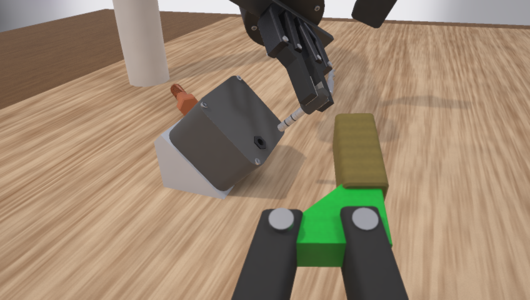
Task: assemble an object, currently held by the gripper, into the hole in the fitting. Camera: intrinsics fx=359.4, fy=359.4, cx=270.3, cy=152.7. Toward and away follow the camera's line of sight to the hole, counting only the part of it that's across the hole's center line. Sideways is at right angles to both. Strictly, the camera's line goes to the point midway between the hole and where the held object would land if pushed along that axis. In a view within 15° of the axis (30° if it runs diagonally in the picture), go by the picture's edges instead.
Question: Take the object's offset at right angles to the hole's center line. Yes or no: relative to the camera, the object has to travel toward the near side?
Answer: Yes
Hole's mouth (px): (260, 142)
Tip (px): (279, 128)
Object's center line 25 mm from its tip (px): (301, 111)
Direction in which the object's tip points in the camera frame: [-0.64, 0.49, 0.59]
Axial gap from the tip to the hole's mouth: 21 mm
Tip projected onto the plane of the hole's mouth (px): (262, 141)
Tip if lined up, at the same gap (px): (277, 128)
